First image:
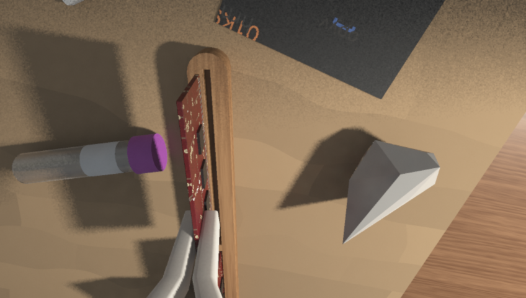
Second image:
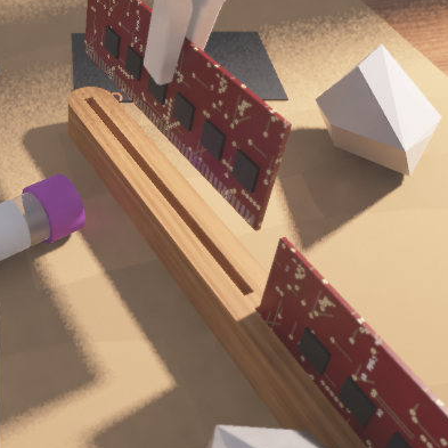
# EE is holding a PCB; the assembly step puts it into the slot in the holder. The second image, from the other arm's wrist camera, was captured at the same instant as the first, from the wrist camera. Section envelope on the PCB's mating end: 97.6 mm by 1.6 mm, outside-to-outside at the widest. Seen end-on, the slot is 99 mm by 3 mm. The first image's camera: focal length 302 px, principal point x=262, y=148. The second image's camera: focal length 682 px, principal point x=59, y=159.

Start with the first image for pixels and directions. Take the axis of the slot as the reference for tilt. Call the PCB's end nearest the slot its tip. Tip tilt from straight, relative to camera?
1.7° away from the camera.

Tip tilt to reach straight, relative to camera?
1.7° toward the camera.

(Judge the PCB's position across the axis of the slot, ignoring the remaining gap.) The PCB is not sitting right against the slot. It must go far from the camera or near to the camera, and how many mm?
Far from the camera, by 3.2 mm.

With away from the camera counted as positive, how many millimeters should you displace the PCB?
3.2 mm

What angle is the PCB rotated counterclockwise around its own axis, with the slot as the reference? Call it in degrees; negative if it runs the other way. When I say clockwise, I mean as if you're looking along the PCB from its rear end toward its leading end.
0.7
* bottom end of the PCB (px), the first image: x=208, y=187
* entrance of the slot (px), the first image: x=213, y=170
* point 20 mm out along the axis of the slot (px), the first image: x=206, y=194
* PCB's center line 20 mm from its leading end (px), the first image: x=201, y=216
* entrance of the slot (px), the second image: x=155, y=180
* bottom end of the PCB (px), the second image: x=157, y=126
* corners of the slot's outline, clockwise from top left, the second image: x=85, y=100, x=93, y=98, x=250, y=288, x=241, y=292
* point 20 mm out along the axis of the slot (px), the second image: x=161, y=130
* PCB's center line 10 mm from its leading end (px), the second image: x=161, y=98
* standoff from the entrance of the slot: 19.0 mm
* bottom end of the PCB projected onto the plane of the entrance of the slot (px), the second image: x=152, y=173
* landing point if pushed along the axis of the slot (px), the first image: x=214, y=165

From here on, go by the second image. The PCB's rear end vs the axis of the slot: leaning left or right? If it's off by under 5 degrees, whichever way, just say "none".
none

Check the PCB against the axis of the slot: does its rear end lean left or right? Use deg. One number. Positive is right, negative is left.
1.7
